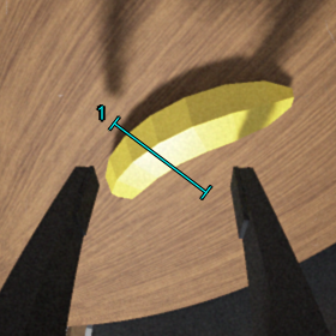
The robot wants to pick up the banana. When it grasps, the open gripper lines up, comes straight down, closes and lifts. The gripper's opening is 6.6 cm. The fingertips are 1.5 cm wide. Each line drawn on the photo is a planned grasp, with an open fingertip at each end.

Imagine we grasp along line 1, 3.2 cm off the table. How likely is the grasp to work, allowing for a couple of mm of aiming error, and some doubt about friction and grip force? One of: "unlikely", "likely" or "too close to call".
unlikely
